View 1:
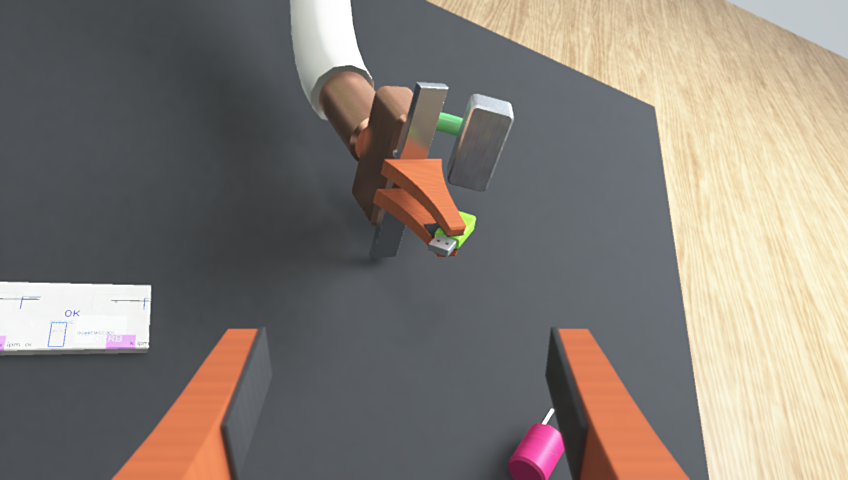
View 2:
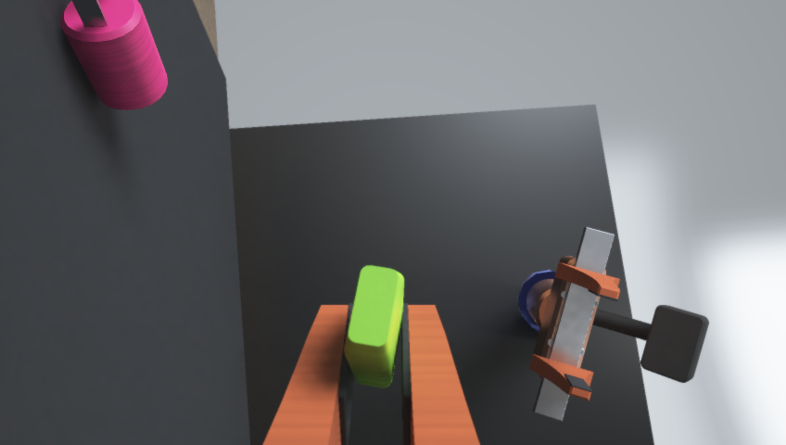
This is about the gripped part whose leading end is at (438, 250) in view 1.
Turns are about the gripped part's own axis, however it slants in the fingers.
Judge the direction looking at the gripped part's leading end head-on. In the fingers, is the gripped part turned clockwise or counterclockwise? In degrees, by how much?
9.6° counterclockwise
